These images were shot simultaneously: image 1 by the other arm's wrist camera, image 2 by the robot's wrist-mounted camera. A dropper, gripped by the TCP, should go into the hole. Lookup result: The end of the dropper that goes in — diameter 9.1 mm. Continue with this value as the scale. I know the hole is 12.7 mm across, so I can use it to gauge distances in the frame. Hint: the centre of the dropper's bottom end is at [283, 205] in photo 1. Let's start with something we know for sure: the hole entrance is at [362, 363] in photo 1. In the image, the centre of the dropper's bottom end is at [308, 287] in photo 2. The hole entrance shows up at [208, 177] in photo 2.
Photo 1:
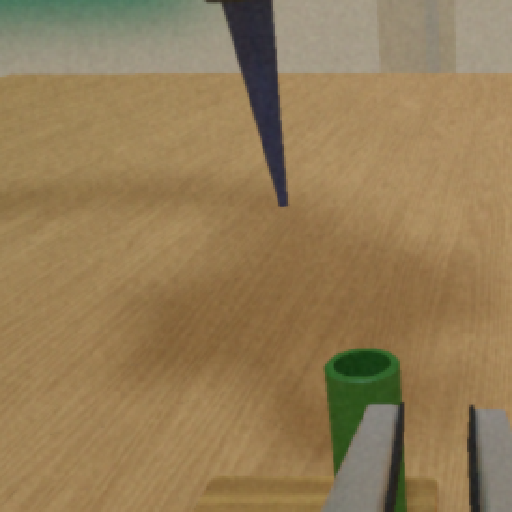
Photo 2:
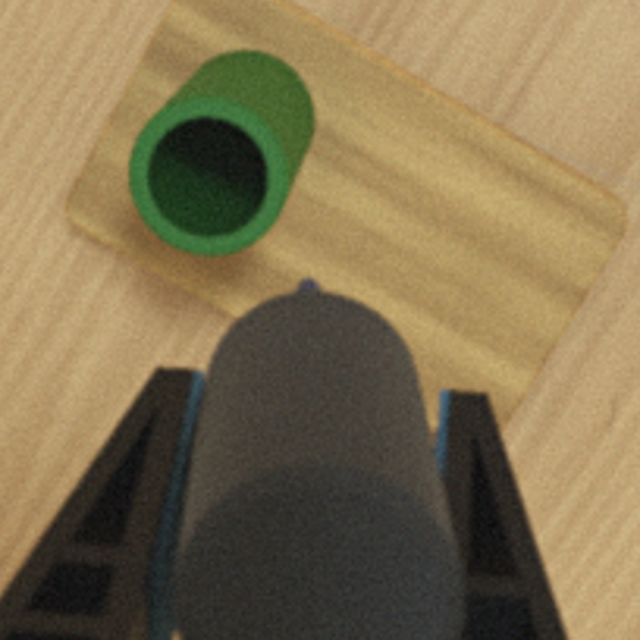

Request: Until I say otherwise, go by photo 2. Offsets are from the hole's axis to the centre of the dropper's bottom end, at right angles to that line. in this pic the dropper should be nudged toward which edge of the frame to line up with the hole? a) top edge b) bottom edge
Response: a

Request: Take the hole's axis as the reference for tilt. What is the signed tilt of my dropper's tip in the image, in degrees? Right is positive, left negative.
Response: -4°
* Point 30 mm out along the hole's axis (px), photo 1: [352, 235]
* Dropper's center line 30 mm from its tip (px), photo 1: [255, 50]
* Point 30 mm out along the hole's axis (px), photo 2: [174, 229]
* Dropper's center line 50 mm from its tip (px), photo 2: [313, 432]
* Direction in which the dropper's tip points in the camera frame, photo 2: [-0.07, -0.30, 0.95]
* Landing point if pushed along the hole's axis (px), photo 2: [331, 215]
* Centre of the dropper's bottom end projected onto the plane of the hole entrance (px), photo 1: [301, 369]

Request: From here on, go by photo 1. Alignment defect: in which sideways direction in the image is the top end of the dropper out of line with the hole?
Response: Left

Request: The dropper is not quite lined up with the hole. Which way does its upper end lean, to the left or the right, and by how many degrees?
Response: To the left, 4°

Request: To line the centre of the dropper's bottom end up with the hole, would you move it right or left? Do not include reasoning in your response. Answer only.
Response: Right

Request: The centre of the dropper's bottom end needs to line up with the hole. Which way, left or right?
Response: Right
